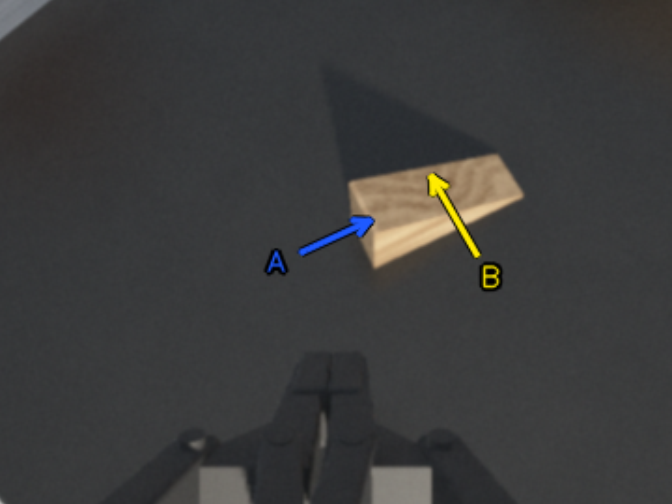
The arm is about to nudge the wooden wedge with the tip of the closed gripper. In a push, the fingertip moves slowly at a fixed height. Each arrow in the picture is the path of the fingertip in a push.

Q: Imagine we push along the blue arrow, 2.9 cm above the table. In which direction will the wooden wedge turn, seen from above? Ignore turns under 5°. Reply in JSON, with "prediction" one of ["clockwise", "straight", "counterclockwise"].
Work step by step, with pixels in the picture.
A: The push goes from (301, 252) to (369, 220).
In the picture, it goes mostly right.
The center of mass is at (418, 207). Projected to the push's height, it's at (420, 196).
The push's line passes through the center of mass.
Pushing right, through the center of mass, slides it with almost no turn.
Answer: {"prediction": "straight"}
